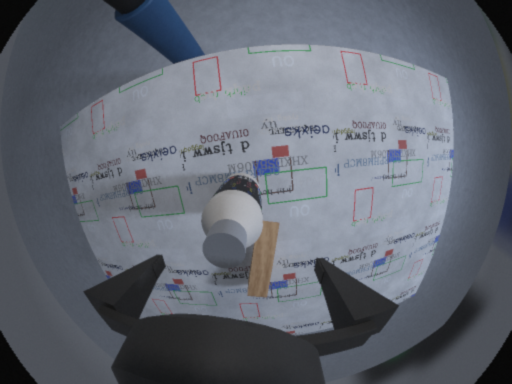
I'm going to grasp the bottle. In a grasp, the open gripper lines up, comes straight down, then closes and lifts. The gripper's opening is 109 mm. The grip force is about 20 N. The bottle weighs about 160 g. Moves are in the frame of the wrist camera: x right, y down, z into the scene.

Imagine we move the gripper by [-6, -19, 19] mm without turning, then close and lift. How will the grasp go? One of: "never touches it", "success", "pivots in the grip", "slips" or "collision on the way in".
success
